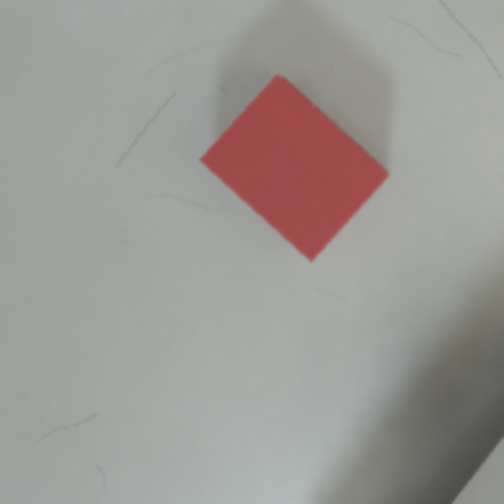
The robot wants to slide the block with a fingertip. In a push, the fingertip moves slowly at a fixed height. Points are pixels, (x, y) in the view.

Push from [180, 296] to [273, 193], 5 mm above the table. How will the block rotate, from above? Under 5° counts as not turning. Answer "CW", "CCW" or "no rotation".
no rotation
